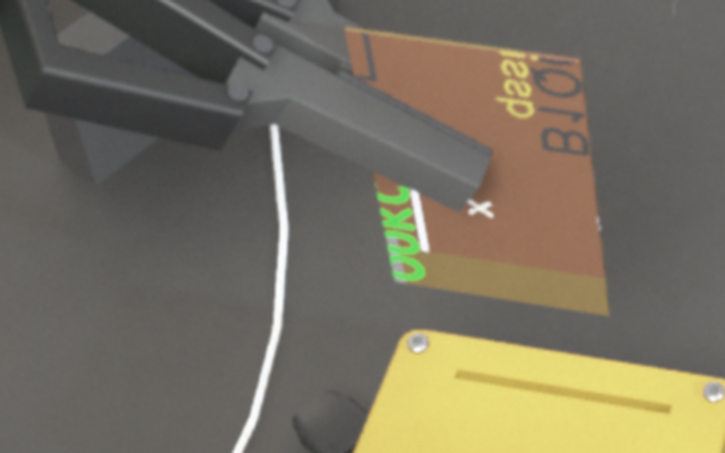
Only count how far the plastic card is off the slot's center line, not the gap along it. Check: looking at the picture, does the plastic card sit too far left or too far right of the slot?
Too far left
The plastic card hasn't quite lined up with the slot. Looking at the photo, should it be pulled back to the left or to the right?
It should be pulled back to the right.
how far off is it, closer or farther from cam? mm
farther, 4.5 mm
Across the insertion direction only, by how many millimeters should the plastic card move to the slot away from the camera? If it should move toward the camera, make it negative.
-4.5 mm
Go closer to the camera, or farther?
Closer.
